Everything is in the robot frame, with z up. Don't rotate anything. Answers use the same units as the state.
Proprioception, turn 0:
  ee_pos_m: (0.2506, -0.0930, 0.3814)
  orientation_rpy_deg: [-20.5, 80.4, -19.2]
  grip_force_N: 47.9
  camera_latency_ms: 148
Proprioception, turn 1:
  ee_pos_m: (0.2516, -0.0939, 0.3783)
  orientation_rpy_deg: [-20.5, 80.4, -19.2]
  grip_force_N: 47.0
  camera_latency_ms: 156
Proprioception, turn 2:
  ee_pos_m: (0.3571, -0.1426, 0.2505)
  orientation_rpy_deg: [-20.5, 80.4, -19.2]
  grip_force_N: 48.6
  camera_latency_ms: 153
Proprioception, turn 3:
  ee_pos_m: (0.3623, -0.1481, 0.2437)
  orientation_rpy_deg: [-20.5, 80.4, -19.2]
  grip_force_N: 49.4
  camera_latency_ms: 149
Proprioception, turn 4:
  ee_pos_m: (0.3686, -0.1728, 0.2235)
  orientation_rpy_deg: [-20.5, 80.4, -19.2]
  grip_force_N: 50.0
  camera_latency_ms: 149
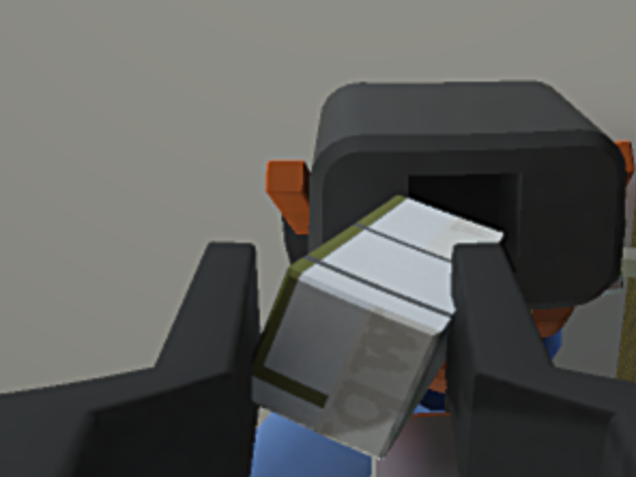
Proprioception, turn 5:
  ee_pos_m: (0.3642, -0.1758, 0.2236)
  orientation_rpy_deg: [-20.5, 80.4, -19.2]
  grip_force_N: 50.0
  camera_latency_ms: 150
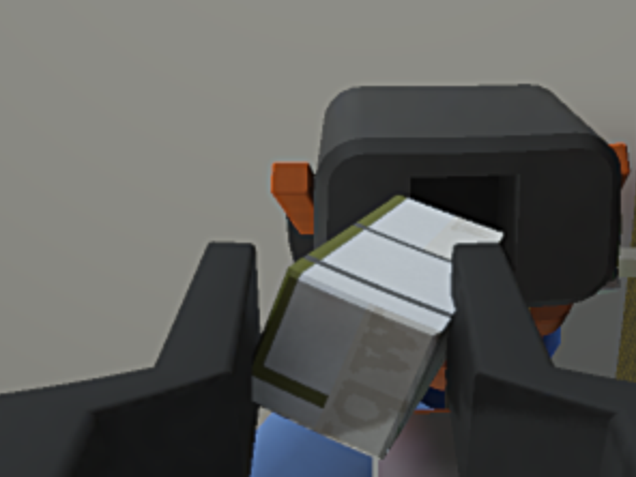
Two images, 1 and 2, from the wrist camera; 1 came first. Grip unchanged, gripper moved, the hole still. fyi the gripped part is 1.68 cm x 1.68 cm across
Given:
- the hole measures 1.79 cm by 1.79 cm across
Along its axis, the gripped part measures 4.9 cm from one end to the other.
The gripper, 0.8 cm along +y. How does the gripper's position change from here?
(0.0000, 0.0080, 0.0000)
